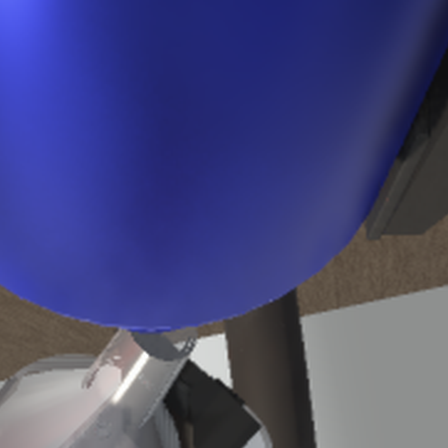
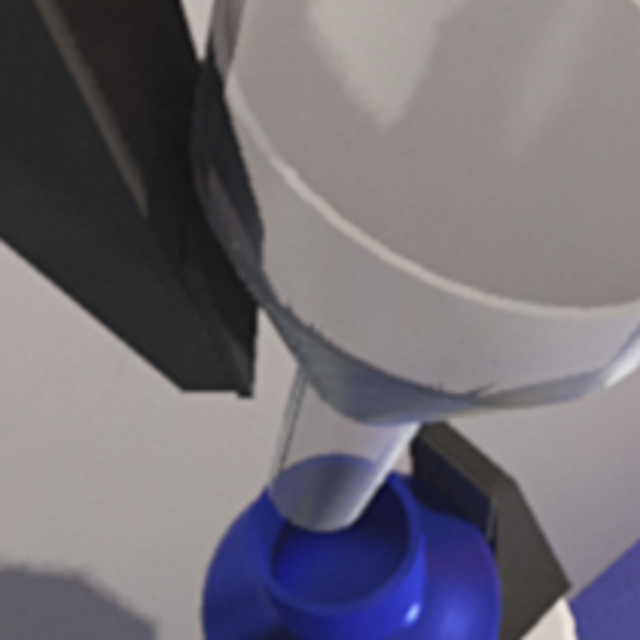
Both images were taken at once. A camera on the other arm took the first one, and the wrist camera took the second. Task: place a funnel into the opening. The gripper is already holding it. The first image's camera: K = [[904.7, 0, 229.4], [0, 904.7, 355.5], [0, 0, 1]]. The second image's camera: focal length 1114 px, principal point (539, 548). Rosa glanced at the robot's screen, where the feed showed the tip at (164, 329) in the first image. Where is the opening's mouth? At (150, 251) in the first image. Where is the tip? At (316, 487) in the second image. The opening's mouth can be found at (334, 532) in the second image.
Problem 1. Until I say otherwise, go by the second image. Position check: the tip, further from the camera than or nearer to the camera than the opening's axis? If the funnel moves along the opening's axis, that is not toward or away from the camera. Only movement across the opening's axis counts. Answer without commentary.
Nearer
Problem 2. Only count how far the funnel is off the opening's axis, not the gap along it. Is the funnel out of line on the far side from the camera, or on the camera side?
On the camera side, 2.5 mm.
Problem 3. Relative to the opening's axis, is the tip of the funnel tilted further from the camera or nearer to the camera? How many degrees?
Nearer, 3.1 degrees
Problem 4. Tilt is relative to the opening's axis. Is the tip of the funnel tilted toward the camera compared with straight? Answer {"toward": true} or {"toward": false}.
{"toward": true}
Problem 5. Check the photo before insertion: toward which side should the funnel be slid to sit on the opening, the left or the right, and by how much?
The right, 0.7 mm
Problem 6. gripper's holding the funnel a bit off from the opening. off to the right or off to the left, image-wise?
to the left
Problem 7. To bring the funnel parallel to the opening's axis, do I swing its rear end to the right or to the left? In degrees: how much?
Left, 19.3 degrees
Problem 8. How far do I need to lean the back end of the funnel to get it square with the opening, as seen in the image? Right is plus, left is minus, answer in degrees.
-19.3°
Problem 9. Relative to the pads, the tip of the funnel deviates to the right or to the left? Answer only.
Left
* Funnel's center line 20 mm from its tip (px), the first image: (124, 386)
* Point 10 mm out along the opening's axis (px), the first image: (151, 285)
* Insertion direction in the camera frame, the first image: [0.08, -0.34, -0.94]
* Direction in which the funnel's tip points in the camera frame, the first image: [0.38, -0.45, -0.81]
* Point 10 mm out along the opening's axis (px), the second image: (327, 503)
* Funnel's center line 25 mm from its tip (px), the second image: (379, 351)
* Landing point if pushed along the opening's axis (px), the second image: (334, 551)
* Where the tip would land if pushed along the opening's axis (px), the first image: (166, 264)
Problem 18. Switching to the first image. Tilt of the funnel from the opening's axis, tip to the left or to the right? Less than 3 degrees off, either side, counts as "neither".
Right
